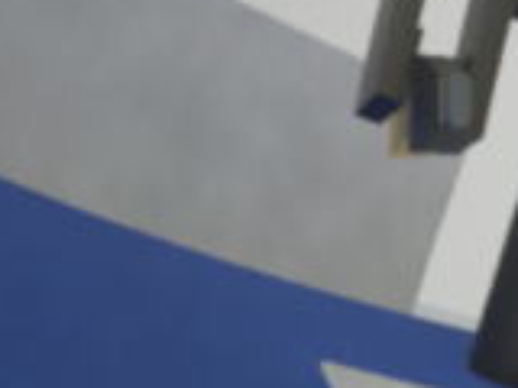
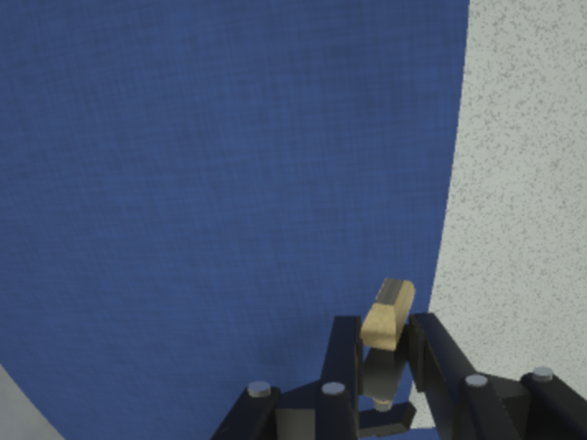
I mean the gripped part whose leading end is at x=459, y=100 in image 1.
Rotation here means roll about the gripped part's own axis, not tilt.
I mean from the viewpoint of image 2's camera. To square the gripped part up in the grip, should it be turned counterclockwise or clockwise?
counterclockwise

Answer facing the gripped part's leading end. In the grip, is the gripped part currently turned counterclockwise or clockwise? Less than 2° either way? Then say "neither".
counterclockwise

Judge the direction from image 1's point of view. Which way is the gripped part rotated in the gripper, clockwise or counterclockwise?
counterclockwise

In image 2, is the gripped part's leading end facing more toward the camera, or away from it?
away

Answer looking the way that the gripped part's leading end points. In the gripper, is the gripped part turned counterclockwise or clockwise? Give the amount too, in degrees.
18° clockwise
